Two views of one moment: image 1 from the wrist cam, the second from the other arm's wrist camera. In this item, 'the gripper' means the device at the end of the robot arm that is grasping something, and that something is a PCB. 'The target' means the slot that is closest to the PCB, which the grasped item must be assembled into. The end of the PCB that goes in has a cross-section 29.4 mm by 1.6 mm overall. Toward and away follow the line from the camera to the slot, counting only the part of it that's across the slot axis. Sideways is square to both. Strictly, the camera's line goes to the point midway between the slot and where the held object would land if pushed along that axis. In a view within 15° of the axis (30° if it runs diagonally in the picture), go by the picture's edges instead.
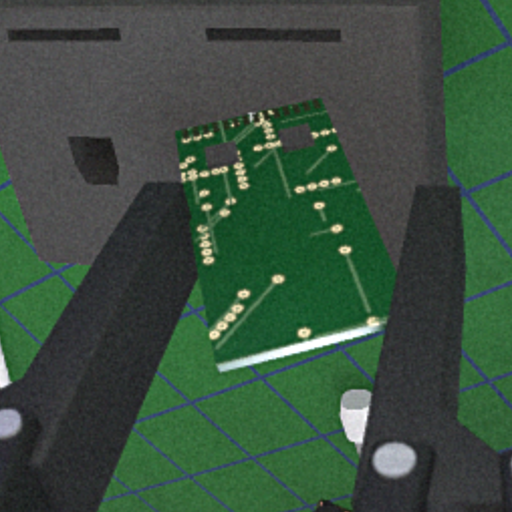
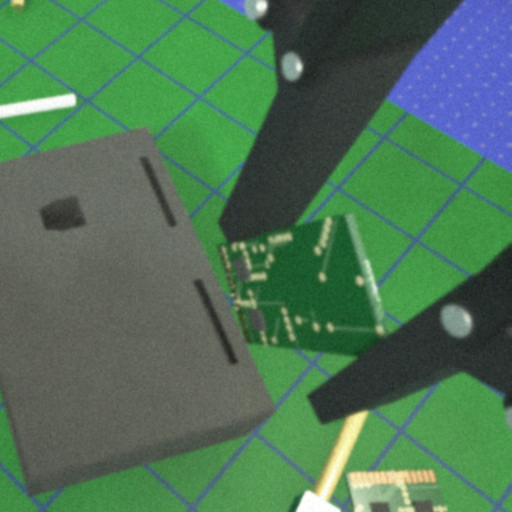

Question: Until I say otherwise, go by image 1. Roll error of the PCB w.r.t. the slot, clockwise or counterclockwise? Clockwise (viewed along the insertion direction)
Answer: counterclockwise
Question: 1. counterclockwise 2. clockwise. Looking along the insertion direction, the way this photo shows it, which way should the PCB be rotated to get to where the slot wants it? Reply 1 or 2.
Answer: 2
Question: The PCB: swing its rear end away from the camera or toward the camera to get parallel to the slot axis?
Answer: away
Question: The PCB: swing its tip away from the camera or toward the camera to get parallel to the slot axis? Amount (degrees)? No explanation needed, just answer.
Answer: 13° toward
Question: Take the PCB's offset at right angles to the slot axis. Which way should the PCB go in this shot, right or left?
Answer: It should go left.
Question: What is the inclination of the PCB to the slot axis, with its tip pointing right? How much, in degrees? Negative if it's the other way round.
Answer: -20
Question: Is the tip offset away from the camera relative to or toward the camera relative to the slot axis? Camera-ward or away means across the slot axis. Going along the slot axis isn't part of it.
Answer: away
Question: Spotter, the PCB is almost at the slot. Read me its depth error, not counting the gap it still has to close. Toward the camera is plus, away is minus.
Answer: -1 mm
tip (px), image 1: [248, 117]
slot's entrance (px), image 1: [272, 35]
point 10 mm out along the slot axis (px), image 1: [259, 57]
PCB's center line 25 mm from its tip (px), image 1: [269, 189]
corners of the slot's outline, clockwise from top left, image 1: [204, 28], [340, 29], [341, 42], [207, 40]
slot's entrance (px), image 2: [214, 320]
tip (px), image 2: [233, 293]
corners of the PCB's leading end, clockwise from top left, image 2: [215, 244], [221, 243], [250, 341], [245, 343]
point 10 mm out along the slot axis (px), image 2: [222, 308]
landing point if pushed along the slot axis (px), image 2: [210, 329]
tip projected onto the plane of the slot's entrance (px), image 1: [284, 45]
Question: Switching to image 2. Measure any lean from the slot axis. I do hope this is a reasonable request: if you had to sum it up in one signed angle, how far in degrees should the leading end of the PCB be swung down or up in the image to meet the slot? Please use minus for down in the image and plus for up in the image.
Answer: -23°
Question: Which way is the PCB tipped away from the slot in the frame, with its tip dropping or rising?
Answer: rising
